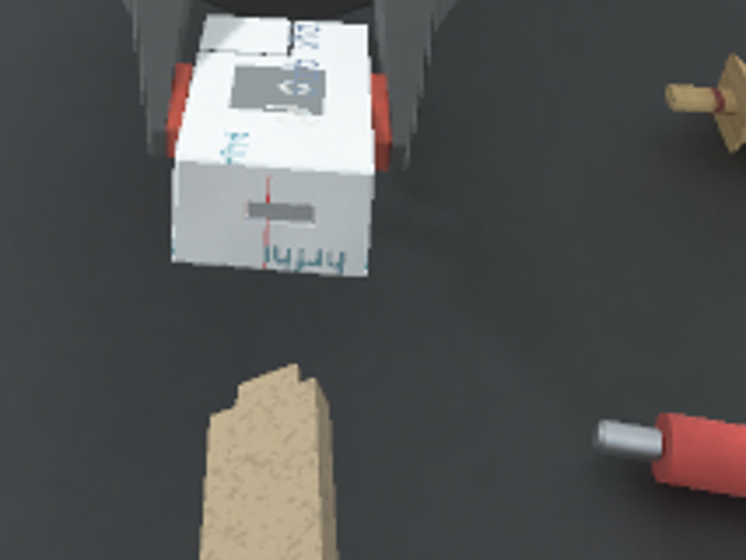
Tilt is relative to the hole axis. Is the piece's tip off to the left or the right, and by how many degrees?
The left, 2°

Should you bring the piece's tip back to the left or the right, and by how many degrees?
The right, 2°

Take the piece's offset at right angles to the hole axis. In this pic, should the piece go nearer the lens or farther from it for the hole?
Nearer

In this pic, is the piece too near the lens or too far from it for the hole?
Too far

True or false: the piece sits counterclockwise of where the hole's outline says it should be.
True.
